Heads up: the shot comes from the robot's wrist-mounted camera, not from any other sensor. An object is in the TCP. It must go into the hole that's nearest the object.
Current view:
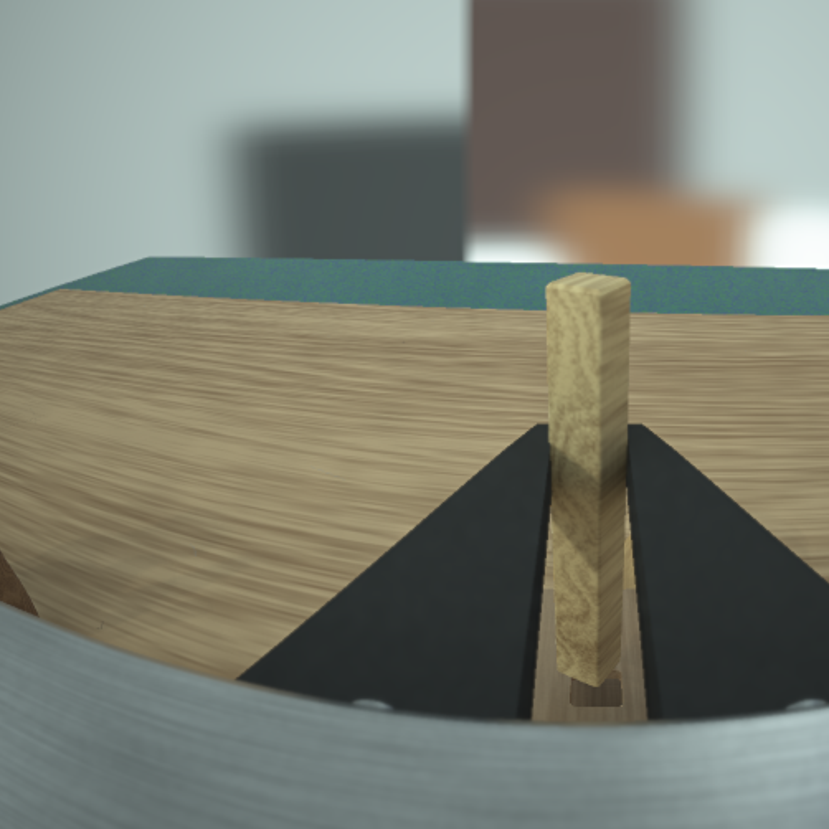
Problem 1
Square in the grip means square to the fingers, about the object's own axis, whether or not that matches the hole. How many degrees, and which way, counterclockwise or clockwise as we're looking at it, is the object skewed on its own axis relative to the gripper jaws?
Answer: 31 degrees clockwise
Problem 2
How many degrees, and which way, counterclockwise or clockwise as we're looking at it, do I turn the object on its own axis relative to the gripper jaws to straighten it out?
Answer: 31 degrees counterclockwise
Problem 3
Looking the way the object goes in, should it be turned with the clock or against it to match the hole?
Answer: Against it
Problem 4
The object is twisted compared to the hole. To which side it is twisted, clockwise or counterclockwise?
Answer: Clockwise
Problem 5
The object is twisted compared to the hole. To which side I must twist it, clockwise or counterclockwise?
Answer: Counterclockwise
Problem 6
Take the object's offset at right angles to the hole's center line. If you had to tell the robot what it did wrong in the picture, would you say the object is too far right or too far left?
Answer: I'd say it's too far left.
